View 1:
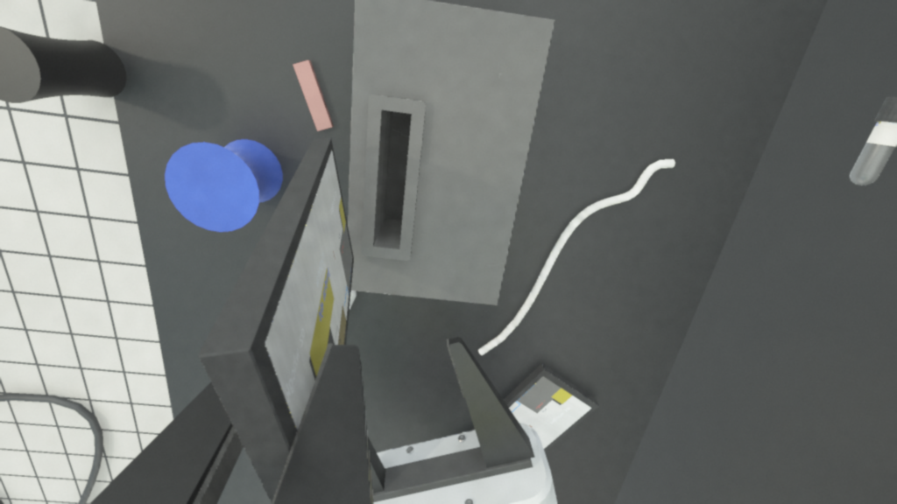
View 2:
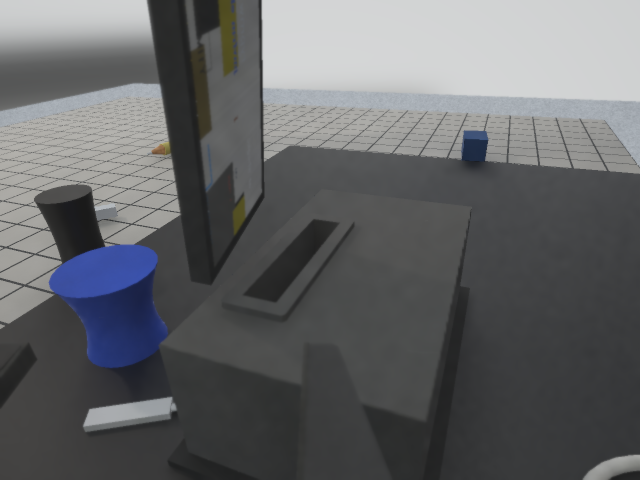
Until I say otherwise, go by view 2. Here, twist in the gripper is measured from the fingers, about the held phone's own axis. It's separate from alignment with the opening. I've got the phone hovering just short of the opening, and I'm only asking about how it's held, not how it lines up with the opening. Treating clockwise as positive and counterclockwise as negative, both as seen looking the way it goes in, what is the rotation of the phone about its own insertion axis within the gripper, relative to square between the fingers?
-2°
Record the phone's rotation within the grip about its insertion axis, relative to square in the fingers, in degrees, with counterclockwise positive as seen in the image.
+2°
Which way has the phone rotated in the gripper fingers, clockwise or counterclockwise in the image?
Counterclockwise
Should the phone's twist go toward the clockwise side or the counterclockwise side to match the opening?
clockwise
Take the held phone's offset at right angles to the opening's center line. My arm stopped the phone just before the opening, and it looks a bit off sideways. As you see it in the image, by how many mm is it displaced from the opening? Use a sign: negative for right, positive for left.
+24.3 mm
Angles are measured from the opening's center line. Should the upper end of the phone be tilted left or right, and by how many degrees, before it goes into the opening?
Left, 4 degrees
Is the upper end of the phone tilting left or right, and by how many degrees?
Right, 4 degrees
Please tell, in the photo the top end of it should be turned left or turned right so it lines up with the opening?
left
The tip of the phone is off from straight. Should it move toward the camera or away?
toward
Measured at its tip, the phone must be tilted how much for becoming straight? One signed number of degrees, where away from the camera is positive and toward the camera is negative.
-10°
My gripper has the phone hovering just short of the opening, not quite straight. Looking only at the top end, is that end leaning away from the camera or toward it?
Toward the camera.
